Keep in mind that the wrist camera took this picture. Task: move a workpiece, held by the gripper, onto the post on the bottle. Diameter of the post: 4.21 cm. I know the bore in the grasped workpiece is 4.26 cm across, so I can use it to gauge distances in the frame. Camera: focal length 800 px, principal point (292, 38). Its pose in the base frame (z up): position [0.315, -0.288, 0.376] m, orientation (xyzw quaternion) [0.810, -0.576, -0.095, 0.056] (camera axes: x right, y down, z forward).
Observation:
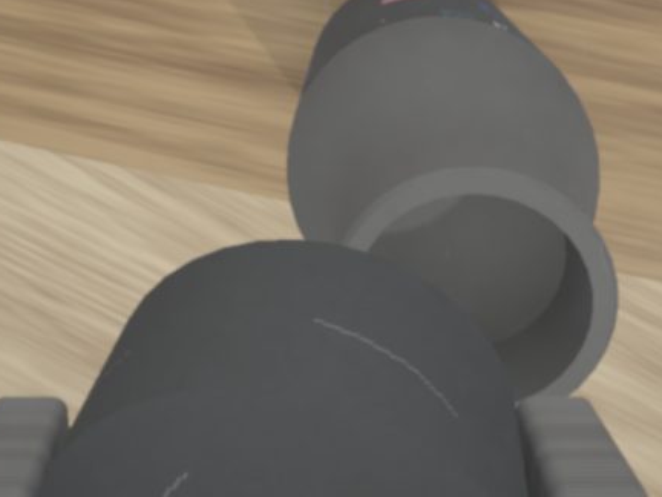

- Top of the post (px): (471, 304)
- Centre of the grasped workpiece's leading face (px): (307, 412)
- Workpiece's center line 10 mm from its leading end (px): (294, 485)
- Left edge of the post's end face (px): (334, 309)
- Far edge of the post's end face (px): (478, 426)
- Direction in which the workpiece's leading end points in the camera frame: [0.16, -0.33, 0.93]
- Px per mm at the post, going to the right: 6.9
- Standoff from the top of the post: 26.3 mm
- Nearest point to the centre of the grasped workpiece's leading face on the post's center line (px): (501, 425)
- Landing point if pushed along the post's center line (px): (319, 296)
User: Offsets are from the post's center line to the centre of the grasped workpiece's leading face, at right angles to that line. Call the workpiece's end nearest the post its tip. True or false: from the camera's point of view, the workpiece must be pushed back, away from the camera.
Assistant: True
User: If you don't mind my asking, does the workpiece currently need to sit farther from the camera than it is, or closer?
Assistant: farther
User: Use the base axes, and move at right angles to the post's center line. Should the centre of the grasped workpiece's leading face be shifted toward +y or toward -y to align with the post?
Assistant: -y
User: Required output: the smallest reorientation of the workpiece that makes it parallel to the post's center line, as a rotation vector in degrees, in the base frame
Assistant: [1, 8, 0]
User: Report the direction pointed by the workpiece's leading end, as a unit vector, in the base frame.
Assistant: [0.15, -0.02, -0.99]
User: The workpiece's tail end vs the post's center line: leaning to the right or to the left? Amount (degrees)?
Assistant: 4.6 degrees left
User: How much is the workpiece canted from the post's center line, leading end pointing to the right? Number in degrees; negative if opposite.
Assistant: 4.6
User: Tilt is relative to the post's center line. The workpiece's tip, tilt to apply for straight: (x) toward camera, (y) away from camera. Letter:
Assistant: y
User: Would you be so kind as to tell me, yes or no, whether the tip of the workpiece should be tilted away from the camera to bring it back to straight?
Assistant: Yes
